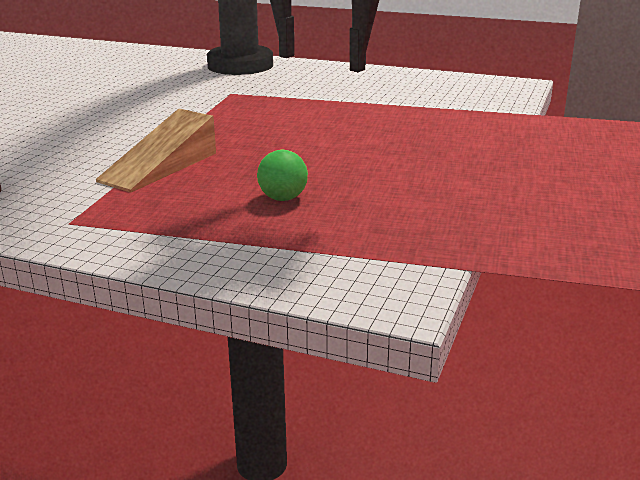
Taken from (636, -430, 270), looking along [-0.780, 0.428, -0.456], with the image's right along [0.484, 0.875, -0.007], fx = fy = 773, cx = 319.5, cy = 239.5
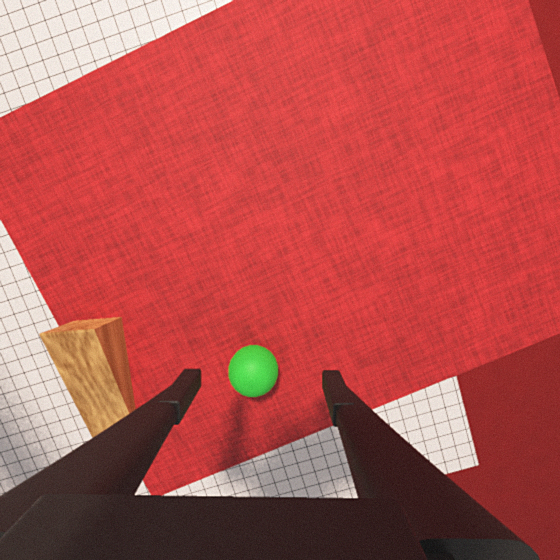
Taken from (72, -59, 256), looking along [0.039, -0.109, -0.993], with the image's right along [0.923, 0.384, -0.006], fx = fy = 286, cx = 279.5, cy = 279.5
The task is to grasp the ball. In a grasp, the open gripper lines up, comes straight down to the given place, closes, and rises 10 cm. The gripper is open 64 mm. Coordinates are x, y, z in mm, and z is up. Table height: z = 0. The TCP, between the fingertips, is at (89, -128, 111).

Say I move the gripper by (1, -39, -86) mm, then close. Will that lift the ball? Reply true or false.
true

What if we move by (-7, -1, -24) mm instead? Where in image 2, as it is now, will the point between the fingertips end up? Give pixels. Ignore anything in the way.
(253, 357)

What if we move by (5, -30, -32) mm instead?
(254, 399)

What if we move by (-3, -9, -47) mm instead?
(258, 357)

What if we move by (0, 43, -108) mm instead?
(288, 280)

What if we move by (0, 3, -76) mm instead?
(269, 331)

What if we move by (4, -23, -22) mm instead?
(256, 396)

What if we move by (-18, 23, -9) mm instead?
(247, 322)

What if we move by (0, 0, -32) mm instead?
(265, 355)
